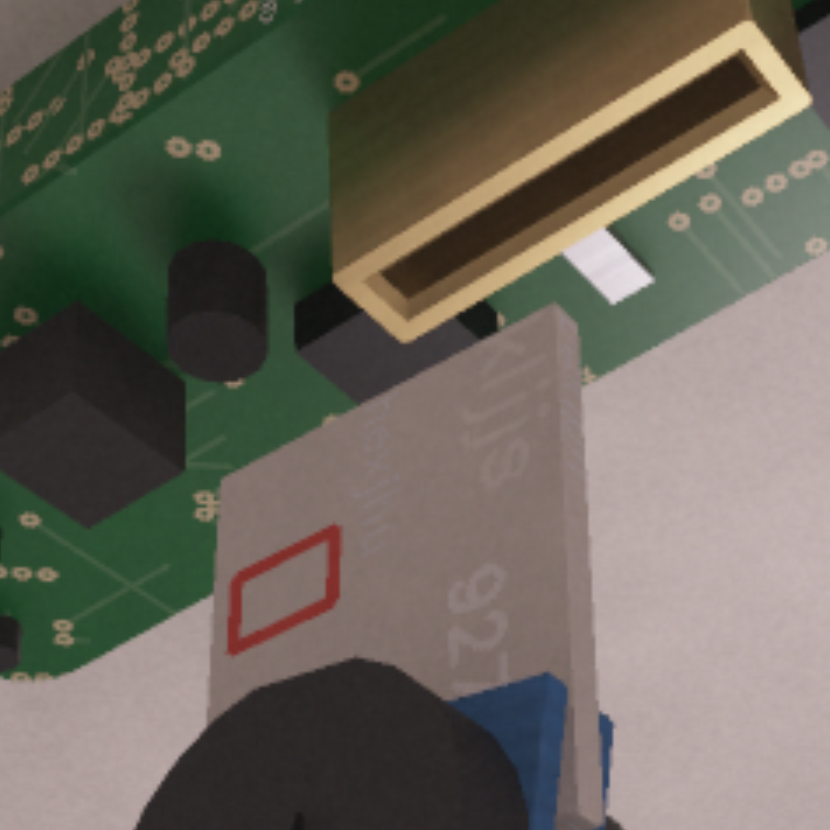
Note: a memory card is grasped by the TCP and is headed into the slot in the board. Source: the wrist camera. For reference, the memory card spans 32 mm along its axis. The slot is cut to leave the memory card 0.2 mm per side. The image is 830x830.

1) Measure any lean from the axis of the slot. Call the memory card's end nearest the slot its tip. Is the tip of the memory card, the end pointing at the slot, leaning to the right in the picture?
Yes

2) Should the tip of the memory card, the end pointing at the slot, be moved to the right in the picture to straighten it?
No

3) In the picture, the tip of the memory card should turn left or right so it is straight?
left

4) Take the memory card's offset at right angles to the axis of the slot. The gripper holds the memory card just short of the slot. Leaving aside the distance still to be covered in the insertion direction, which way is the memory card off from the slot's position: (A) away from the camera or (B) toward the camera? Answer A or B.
A

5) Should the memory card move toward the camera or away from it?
toward

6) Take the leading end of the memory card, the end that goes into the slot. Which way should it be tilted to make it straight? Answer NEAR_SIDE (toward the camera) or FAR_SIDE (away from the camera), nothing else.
FAR_SIDE

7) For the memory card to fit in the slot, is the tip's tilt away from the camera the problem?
No

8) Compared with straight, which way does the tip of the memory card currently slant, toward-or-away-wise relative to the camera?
Toward the camera

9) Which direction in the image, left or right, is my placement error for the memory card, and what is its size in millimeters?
Left, 10.4 mm
